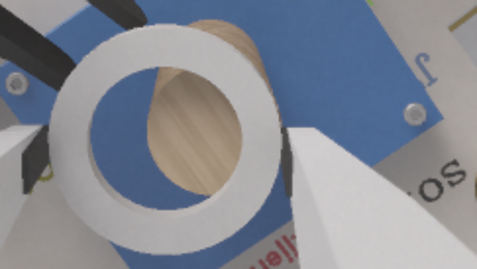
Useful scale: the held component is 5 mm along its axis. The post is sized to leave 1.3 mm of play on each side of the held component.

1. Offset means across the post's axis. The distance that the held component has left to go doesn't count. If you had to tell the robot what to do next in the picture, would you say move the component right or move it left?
I'd say move it right.
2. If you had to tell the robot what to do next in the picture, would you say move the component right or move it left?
I'd say move it right.
